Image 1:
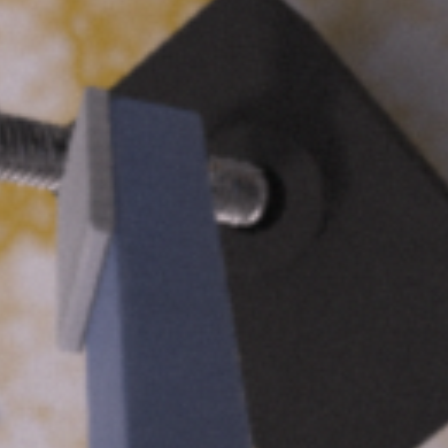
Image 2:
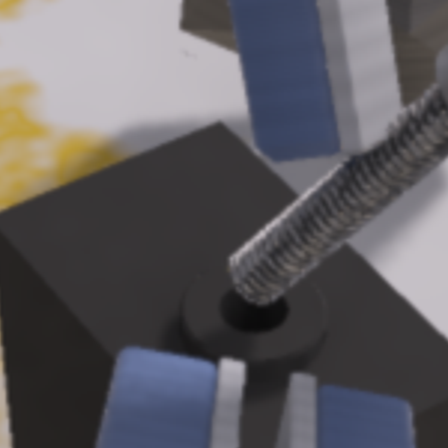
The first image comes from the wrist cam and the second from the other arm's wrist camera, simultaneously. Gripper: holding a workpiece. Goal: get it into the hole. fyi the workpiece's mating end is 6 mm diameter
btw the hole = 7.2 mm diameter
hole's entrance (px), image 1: (250, 197)
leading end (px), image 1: (246, 195)
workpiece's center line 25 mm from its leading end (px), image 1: (48, 156)
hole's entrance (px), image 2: (253, 308)
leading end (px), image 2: (251, 279)
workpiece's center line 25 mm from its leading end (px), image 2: (410, 147)
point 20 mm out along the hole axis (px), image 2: (261, 155)
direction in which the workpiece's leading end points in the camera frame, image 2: [-0.61, 0.39, 0.69]
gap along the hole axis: 4 mm
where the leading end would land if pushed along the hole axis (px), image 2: (250, 308)
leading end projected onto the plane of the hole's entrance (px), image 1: (254, 196)
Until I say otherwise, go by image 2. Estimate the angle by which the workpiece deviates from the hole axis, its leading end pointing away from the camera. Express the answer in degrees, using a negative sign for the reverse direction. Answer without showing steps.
+9
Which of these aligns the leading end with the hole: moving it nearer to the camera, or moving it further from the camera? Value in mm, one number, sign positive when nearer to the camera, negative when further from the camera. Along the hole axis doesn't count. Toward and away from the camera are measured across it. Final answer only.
0
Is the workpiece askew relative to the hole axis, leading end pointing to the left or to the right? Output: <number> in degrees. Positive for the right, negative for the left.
-33
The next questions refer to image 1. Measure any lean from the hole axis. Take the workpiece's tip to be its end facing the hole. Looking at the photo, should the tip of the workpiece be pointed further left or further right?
It should be pointed further left.
